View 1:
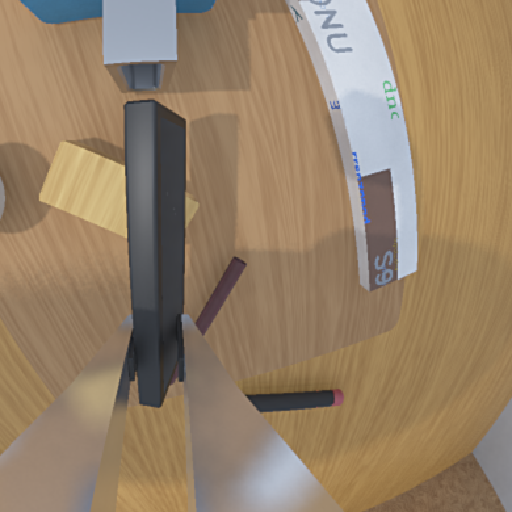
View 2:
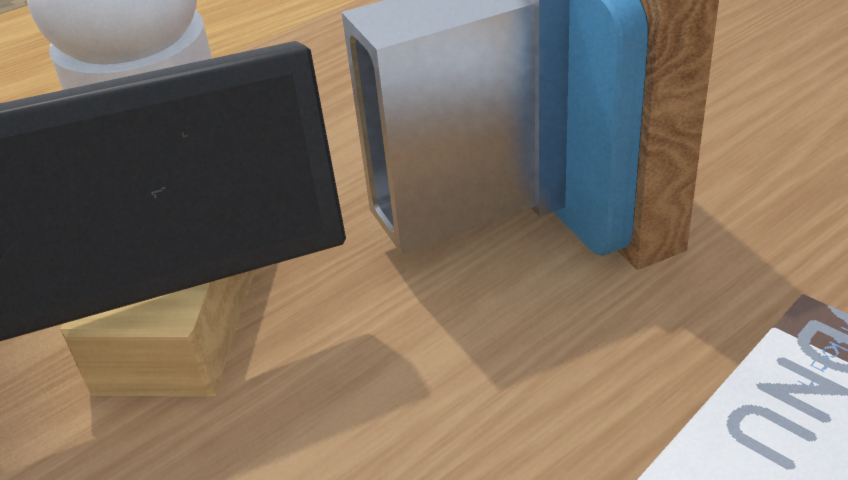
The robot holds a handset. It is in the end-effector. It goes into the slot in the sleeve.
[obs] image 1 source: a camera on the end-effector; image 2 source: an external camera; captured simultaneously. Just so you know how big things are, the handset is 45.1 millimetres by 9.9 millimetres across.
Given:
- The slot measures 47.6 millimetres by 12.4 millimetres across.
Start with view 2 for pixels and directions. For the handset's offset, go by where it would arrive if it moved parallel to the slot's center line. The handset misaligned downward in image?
No

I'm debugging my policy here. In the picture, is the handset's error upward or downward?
Upward

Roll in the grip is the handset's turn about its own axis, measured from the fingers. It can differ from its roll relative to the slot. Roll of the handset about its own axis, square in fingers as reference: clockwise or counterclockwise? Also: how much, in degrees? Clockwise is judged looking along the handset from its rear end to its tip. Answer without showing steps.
Counterclockwise, 14°

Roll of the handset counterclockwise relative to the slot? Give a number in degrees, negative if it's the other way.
17

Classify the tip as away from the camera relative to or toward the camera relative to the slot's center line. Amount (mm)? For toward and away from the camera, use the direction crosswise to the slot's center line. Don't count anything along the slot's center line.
Toward, 9 mm

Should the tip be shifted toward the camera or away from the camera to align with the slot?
Away

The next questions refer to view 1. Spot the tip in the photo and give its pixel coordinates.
(160, 110)

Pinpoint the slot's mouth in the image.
(142, 80)

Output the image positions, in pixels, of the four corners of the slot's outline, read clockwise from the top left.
(119, 66), (162, 63), (158, 89), (130, 91)

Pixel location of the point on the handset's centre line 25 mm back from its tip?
(161, 179)

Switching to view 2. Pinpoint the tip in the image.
(324, 144)

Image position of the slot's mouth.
(372, 138)

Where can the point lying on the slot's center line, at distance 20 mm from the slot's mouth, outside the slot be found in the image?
(291, 164)

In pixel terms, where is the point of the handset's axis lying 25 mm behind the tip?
(211, 172)

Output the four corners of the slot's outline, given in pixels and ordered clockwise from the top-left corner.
(350, 35), (371, 58), (393, 233), (373, 206)

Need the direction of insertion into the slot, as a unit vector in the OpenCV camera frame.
[0.90, -0.32, 0.28]

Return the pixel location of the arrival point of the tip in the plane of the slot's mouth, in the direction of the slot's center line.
(379, 126)

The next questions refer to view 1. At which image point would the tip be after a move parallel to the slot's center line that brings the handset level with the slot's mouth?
(159, 75)

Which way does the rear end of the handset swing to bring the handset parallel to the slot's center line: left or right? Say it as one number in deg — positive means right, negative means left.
1
